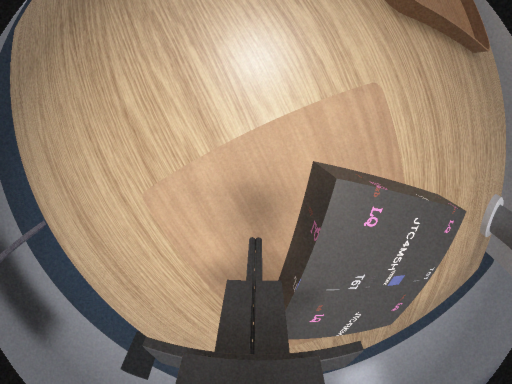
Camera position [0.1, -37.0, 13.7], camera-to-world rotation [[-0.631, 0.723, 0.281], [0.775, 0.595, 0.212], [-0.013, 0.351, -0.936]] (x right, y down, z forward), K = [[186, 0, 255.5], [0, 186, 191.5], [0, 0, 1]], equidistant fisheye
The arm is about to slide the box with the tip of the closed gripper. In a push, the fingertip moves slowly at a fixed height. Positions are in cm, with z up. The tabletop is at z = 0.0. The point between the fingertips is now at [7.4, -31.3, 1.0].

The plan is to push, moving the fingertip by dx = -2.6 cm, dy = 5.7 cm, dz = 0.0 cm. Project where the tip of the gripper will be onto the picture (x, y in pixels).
[322, 254]

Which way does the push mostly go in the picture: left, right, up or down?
right

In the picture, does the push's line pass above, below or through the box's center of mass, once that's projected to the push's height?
Through it

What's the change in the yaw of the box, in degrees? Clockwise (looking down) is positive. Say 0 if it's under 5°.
0
